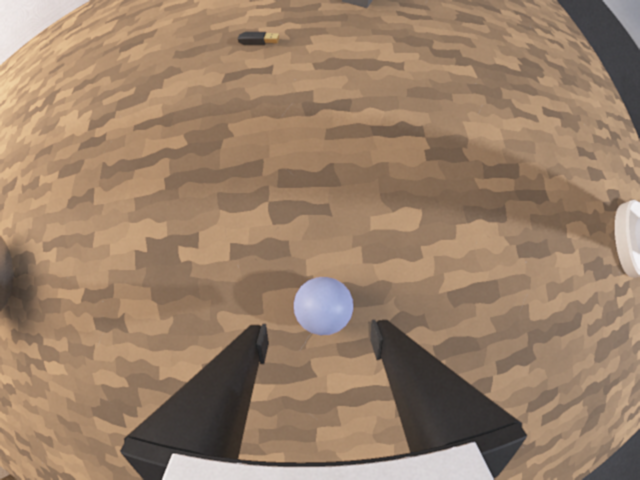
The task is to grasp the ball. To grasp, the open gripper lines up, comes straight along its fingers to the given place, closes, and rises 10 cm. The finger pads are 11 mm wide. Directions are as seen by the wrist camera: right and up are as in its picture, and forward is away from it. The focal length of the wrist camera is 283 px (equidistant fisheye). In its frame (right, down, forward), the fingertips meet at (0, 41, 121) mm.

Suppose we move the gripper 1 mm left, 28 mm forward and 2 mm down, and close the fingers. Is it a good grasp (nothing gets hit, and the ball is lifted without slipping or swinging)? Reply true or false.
false
